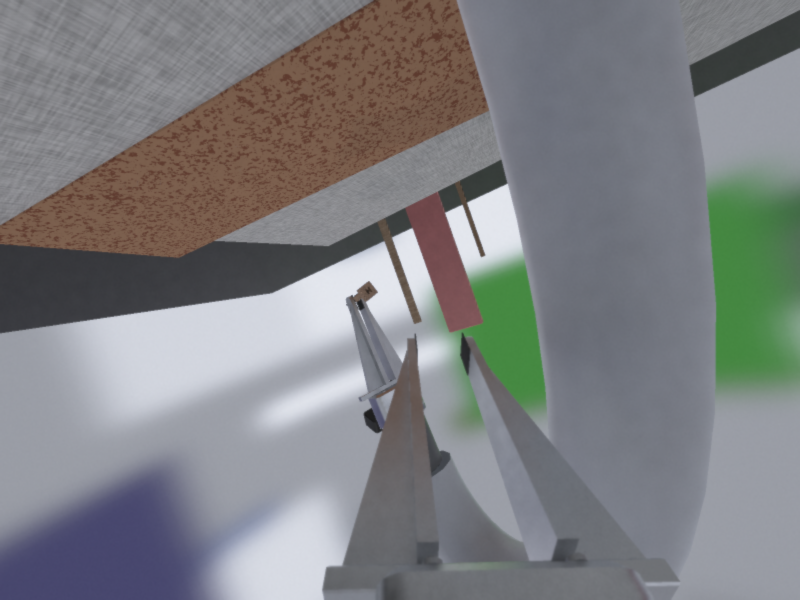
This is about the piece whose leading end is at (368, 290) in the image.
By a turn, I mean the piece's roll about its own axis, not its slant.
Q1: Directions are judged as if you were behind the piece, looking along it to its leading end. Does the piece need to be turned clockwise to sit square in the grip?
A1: no
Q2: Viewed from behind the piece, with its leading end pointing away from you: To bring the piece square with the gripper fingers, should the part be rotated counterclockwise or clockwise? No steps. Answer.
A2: counterclockwise
